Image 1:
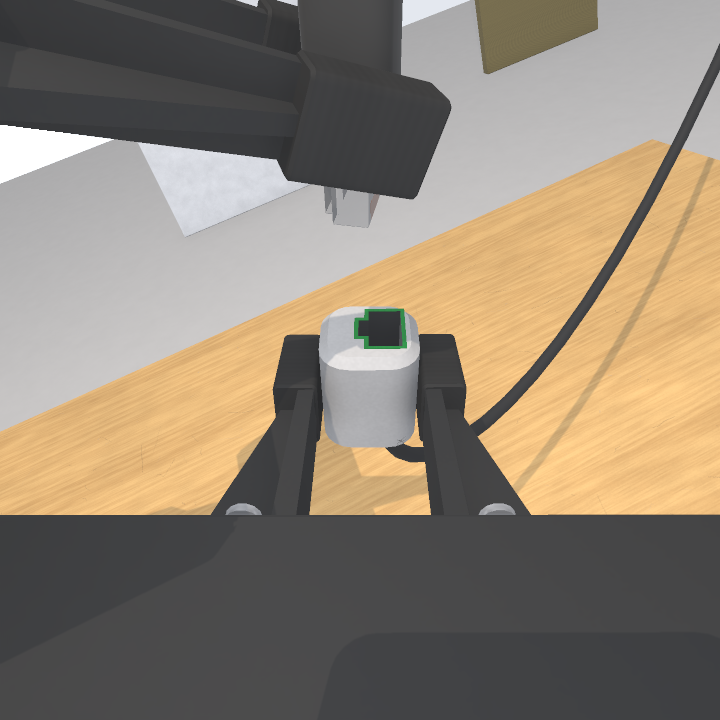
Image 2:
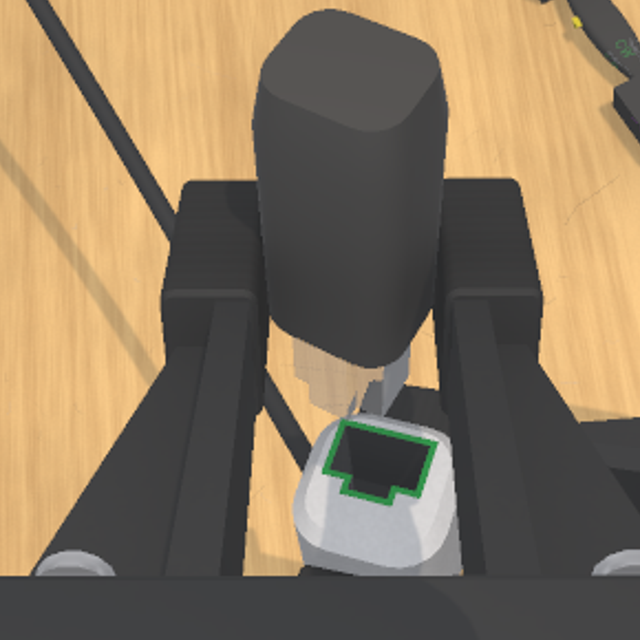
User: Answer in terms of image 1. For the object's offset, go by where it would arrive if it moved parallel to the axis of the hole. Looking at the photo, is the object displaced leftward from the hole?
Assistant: Yes

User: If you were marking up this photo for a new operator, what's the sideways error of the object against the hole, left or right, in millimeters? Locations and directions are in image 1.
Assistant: Left, 6 mm

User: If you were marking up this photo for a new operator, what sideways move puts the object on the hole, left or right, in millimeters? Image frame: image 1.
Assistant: Right, 6 mm

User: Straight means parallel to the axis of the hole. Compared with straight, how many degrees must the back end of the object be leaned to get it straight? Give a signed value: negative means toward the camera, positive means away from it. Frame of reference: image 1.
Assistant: +4.3°

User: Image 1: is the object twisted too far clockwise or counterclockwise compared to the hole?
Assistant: clockwise

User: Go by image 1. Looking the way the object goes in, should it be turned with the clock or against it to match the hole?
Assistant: Against it

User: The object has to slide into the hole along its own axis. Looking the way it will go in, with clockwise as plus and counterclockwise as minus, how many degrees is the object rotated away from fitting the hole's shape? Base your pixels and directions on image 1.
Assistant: +11.3°
